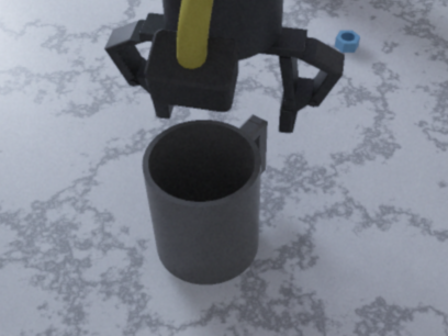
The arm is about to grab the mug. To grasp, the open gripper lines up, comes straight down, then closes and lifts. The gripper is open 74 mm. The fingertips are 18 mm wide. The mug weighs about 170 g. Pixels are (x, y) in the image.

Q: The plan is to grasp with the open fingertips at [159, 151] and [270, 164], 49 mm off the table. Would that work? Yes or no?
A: Yes
